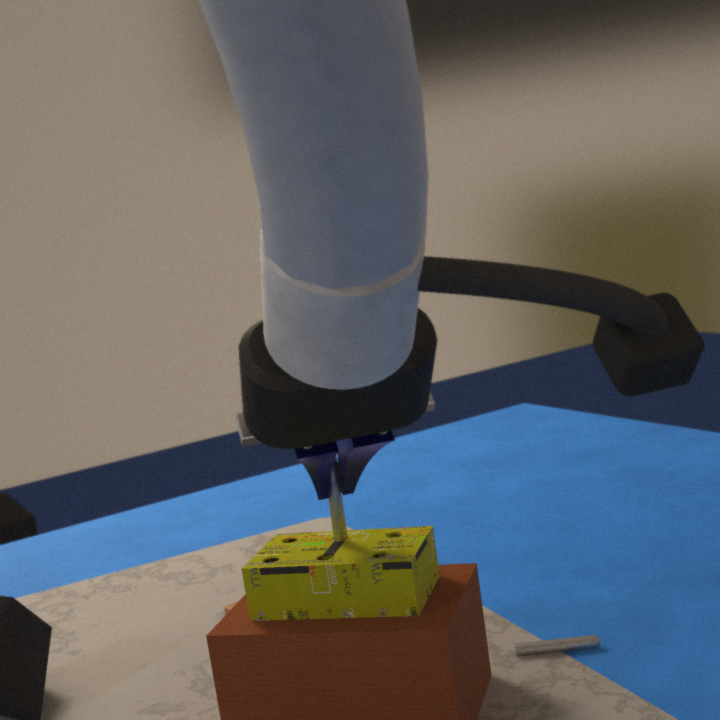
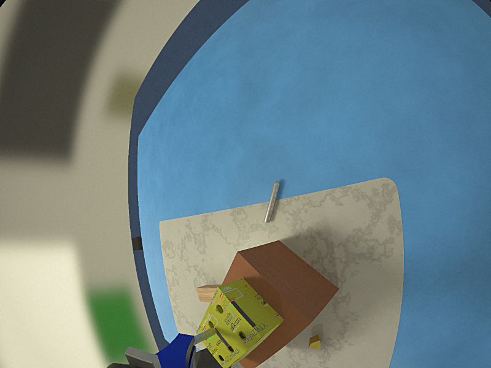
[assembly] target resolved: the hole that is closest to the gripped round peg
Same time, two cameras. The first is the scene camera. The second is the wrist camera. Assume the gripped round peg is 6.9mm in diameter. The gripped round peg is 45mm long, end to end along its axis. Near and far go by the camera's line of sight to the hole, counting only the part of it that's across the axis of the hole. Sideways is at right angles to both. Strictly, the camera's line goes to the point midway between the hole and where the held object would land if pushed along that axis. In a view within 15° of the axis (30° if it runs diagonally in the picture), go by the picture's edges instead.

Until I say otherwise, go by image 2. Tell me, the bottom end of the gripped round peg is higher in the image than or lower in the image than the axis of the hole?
Lower
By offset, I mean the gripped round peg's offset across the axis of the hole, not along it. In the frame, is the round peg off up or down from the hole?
down
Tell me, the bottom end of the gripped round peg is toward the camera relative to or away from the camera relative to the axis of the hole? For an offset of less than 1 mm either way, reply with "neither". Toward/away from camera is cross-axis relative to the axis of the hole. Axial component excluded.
Toward
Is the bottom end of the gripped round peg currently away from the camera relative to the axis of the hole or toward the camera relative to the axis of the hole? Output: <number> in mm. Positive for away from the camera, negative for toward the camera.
-3.8
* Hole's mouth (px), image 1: x=341, y=537
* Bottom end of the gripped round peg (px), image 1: x=341, y=541
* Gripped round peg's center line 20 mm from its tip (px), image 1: x=336, y=503
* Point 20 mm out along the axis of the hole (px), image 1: x=335, y=499
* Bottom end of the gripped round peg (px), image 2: x=215, y=329
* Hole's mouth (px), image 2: x=210, y=324
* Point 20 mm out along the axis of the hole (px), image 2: x=191, y=332
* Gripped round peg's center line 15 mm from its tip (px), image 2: x=202, y=336
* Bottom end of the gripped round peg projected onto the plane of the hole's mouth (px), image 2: x=215, y=329
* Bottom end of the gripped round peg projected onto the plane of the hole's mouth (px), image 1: x=341, y=541
